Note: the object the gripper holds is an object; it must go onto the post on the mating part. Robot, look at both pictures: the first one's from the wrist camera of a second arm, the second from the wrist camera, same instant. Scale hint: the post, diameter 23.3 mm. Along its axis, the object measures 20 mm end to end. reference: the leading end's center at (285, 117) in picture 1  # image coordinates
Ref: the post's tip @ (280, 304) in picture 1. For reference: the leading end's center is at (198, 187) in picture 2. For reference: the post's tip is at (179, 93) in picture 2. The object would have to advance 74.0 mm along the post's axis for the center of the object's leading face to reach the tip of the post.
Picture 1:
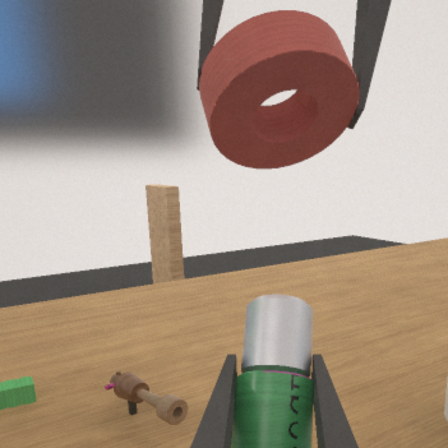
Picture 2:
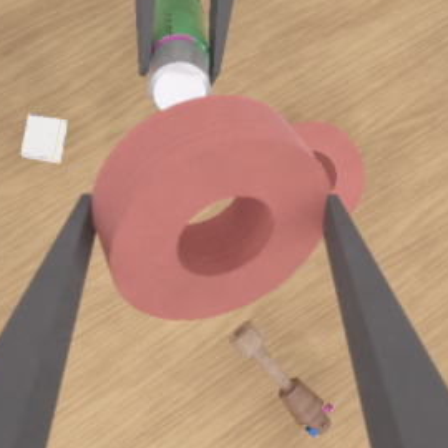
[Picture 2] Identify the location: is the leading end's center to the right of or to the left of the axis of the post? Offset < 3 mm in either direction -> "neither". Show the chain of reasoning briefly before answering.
Leading end at (198, 187), post at (179, 93)
Gap along the axis ≈ 74.0 mm
Pushed straight on, it lands at (190, 74)
Its miss has a component of 11.5 px to the right
Scale that way ≈ 2.69 px/mm
Offset = 11.5 / 2.69 = 4.3 mm
Answer: Right
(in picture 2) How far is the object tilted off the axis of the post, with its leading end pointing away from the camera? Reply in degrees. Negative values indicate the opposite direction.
-8
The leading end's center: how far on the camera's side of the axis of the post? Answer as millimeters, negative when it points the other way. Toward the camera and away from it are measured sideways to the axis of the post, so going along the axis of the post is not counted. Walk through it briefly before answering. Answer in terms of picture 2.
Picture 2: leading end at (198, 187), post at (179, 93)
Picture 1: leading end at (285, 117), post at (280, 304)
Let g be the gap along the axis, d the offset away from picture 2's camera, and s the offset to the right in picture 2
s ≈ 4.3 mm
In picture 2 it looks 25.7 mm out along the axis: 0.44 g + 0.9 d - 0.02 s = 25.7
In picture 1 it looks 72.2 mm out along the axis: 0.94 g - 0.34 d + 0.08 s = 72.2
Solving: g = 73.8 mm, d = -7.4 mm
Answer: 7.4
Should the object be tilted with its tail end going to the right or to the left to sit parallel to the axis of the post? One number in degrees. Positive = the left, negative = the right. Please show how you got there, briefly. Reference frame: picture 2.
Leading end at (198, 187)
20 mm back along its center line: (226, 236)
If it were straight, that would be at (202, 232)
The difference has a component of 23.7 px to the right
At about 4.03 px/mm, that's 23.7 / 4.03 = 5.9 mm
Its tail end leans asin(5.9 / 20) = 17° that way, so its leading end points to the left
Answer: 17
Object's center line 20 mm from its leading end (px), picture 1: (272, 80)
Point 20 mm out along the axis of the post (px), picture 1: (283, 253)
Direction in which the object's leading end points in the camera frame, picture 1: [0.26, 0.89, -0.38]
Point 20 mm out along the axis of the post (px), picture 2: (180, 118)
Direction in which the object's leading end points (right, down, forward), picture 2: [-0.36, -0.56, 0.75]
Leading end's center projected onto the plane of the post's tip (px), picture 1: (273, 295)
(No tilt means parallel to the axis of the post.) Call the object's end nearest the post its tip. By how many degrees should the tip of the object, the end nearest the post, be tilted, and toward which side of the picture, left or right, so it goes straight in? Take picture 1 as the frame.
18° to the left
